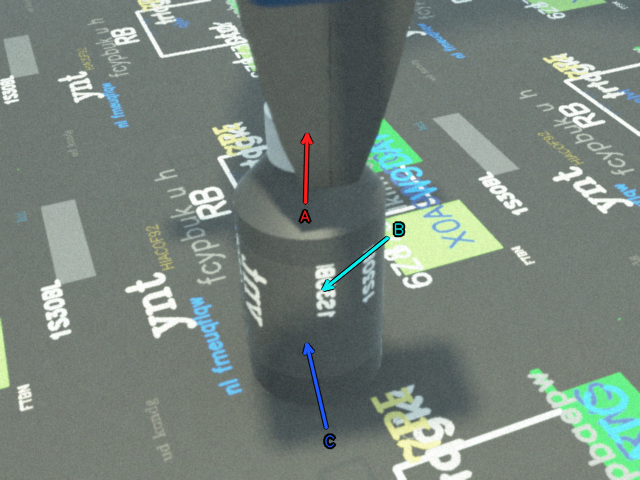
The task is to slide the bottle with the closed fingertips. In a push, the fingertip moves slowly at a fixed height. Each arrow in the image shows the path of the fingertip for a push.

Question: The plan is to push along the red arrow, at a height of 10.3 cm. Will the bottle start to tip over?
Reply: Yes
